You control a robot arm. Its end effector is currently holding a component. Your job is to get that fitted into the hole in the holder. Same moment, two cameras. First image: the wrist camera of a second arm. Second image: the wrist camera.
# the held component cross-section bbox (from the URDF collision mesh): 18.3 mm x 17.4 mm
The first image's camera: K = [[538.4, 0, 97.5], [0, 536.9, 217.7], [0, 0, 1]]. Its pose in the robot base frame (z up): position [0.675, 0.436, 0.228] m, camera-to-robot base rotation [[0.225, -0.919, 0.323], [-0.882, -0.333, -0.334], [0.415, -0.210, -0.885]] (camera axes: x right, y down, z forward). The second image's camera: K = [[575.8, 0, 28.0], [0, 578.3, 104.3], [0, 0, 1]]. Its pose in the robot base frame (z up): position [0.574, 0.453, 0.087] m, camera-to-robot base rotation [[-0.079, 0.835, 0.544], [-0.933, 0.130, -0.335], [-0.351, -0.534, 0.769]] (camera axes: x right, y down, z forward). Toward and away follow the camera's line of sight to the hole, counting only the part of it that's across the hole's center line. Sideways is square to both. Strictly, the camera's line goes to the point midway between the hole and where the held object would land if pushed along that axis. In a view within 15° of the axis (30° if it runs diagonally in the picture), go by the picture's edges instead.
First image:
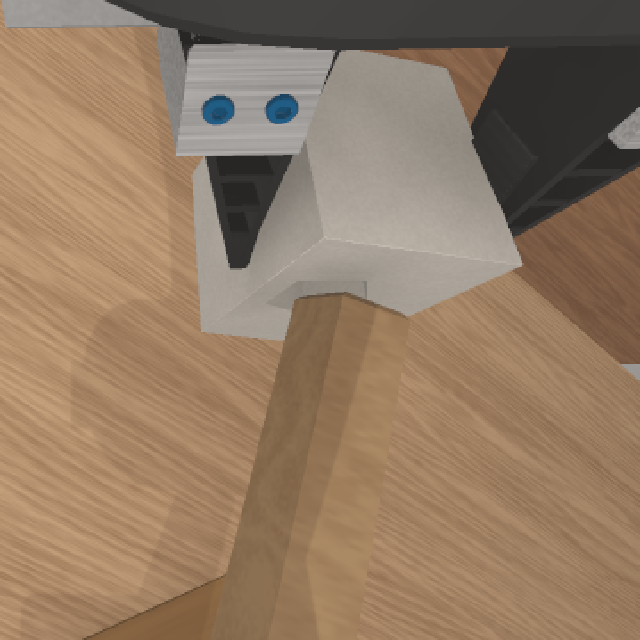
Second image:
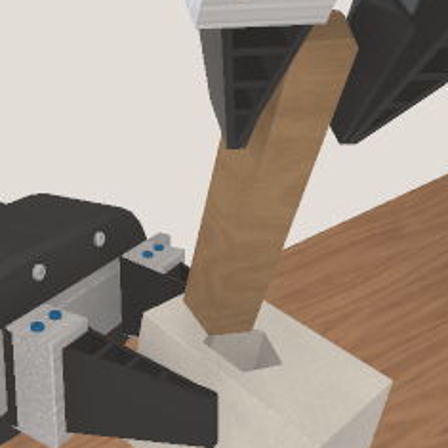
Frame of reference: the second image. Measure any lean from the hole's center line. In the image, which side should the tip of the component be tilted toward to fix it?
Right
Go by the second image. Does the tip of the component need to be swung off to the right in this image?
Yes.
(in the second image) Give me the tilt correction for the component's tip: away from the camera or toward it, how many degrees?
Toward the camera, 20°
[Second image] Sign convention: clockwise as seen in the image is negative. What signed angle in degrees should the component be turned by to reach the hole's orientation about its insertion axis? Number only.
12
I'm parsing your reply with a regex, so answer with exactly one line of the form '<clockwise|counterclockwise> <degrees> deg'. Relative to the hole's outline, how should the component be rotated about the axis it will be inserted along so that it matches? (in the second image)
counterclockwise 12 deg
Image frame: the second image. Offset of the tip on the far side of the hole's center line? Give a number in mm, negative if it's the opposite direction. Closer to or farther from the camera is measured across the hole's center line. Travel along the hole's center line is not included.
4.1
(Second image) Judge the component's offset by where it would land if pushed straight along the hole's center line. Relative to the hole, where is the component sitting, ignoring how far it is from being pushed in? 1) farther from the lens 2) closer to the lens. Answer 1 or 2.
1
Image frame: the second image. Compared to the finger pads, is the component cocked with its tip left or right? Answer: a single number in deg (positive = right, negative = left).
0
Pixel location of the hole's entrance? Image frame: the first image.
[319, 297]
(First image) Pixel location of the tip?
[353, 308]
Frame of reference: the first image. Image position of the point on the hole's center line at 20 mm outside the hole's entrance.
[339, 405]
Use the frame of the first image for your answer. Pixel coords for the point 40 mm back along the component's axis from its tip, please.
[301, 555]
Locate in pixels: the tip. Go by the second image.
[218, 309]
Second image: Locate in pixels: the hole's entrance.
[241, 345]
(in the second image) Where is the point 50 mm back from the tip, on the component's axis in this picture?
[258, 176]
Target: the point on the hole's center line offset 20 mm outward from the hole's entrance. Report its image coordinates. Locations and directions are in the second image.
[257, 279]
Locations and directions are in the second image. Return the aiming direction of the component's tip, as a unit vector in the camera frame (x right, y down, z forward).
[0.03, 0.79, 0.61]
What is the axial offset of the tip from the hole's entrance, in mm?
5.2 mm
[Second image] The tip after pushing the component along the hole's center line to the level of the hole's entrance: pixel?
[215, 325]
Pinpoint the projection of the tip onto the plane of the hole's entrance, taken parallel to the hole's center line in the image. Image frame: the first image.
[347, 281]
